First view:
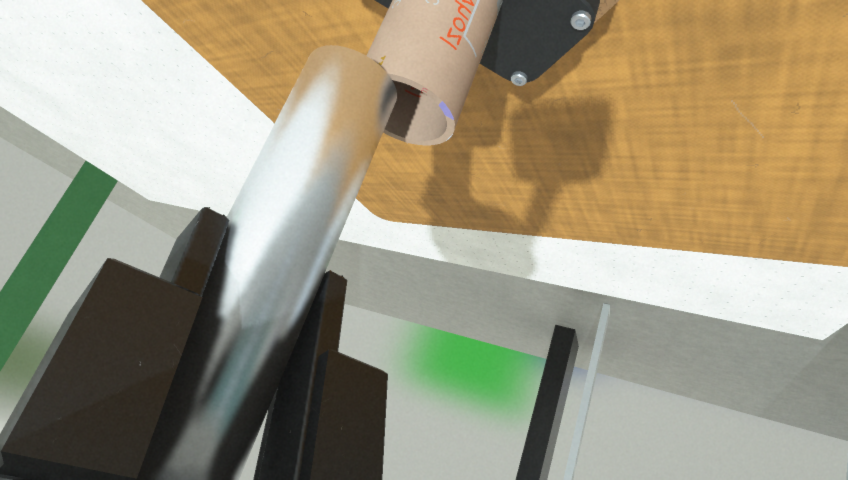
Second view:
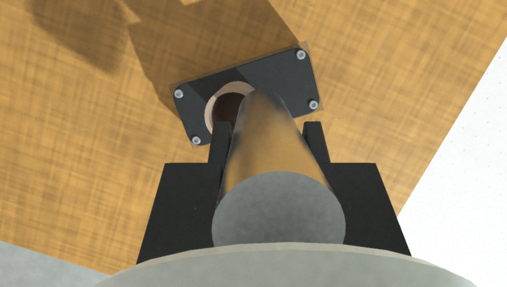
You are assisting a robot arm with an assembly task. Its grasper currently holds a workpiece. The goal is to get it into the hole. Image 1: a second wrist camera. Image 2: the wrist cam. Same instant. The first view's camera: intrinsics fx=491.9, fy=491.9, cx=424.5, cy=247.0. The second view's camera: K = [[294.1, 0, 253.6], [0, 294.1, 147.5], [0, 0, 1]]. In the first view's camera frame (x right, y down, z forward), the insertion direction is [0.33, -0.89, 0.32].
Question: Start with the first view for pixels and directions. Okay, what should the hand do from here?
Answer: Shift the workpiece 1.57 cm right and 0.32 cm away from the camera. Then guide it straight in.
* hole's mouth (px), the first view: [402, 112]
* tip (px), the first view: [352, 82]
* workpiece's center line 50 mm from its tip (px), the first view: [276, 246]
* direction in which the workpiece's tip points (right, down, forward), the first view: [0.30, -0.89, 0.35]
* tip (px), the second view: [262, 112]
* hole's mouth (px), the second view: [233, 116]
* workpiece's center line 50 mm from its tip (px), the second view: [266, 140]
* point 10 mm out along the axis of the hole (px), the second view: [231, 120]
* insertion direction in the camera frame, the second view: [0.00, -0.29, 0.96]
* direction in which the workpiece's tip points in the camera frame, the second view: [0.00, -0.32, 0.95]
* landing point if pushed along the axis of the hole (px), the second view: [262, 112]
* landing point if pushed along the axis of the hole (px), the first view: [353, 80]
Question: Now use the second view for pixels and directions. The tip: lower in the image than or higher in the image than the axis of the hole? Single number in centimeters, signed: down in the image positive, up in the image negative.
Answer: -0.25
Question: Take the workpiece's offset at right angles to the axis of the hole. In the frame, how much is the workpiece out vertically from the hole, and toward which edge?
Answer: 2.5 mm, toward the top edge
